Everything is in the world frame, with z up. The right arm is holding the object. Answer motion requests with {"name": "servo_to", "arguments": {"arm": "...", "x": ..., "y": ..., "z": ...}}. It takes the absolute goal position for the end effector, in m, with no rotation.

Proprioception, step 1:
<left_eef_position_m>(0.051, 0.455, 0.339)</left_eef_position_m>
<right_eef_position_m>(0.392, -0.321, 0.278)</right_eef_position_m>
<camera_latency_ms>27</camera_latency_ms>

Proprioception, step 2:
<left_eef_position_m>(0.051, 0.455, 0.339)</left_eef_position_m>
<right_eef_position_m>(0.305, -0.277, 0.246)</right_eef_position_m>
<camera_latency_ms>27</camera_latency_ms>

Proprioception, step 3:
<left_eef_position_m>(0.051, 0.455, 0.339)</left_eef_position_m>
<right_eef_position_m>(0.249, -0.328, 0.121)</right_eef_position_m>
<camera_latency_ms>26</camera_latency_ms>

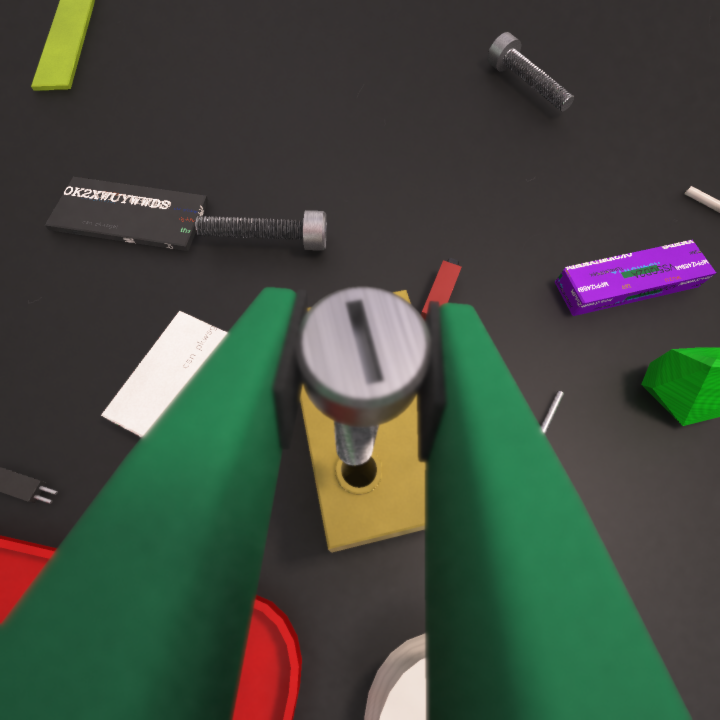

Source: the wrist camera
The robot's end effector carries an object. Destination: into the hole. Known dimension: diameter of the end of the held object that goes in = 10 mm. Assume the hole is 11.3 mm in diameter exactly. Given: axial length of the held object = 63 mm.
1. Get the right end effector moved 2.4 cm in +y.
{"name": "servo_to", "arguments": {"arm": "right", "x": 0.249, "y": -0.304, "z": 0.121}}
